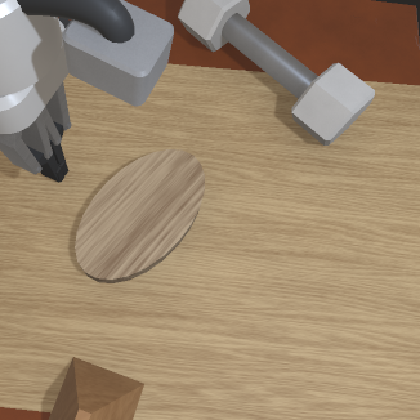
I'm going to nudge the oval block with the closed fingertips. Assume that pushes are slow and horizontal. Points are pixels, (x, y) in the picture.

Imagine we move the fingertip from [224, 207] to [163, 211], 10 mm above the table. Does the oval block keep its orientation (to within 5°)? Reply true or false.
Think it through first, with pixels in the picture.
In the picture, it goes mostly left.
The center of mass is at [142, 213].
The push's line passes through the center of mass.
Pushing left, through the center of mass, slides it with almost no turn.
Answer: true
